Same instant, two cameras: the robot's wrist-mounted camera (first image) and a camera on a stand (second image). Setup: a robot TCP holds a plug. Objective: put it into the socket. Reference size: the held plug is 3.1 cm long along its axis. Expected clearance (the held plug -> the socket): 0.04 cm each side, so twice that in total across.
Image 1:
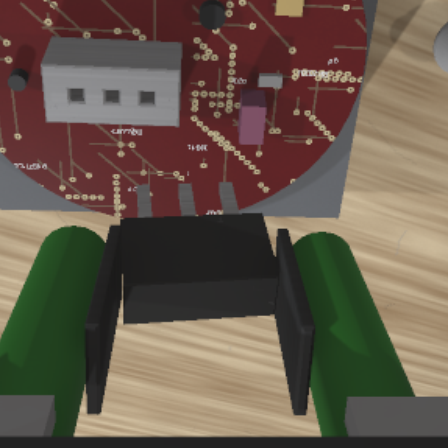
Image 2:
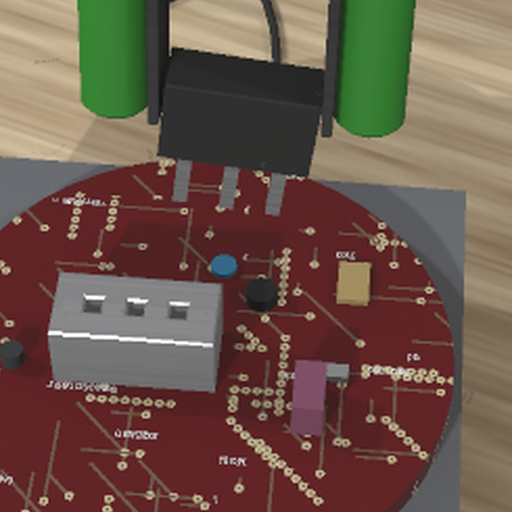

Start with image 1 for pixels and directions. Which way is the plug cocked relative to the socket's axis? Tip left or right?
Left

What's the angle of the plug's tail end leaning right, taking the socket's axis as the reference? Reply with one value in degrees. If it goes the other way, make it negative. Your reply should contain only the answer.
+6

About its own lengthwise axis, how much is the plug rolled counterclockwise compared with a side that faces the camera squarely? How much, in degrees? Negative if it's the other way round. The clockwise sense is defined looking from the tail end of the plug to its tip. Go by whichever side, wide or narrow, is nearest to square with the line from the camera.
-8

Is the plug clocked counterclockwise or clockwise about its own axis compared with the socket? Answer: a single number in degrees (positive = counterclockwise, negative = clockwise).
0
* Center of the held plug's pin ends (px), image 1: (184, 188)
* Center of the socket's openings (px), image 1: (111, 97)
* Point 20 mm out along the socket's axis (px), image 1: (102, 143)
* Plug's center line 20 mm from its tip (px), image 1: (194, 255)
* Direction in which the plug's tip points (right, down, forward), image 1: [-0.16, -0.57, 0.81]
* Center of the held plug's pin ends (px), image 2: (226, 202)
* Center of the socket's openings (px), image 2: (135, 307)
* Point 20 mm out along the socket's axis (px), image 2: (131, 239)
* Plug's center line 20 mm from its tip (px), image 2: (239, 124)
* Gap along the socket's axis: 33.3 mm
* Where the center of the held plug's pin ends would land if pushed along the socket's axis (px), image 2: (227, 319)
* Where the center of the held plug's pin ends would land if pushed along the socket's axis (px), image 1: (187, 104)
